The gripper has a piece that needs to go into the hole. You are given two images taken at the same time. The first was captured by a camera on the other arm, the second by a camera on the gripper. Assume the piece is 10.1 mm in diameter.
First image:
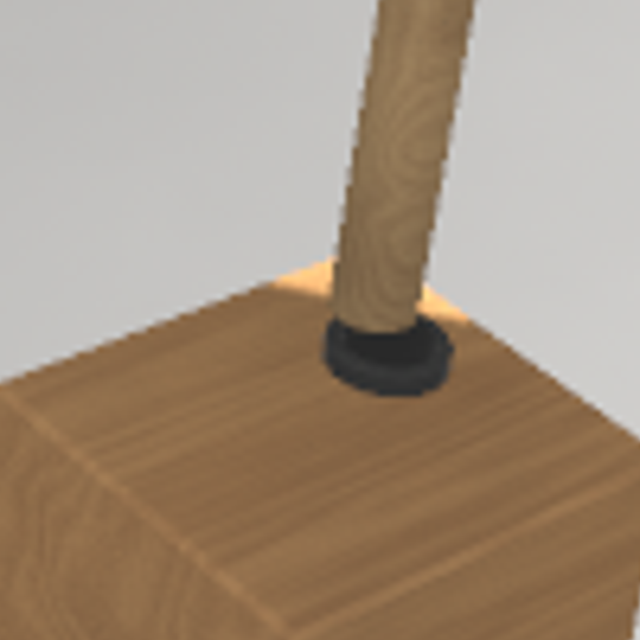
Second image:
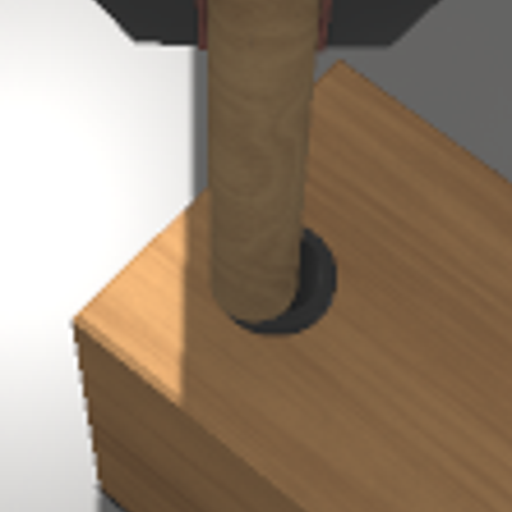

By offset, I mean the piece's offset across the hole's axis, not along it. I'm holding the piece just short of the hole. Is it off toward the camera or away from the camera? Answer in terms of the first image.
It's off away from the camera.

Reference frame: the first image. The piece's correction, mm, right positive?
2 mm
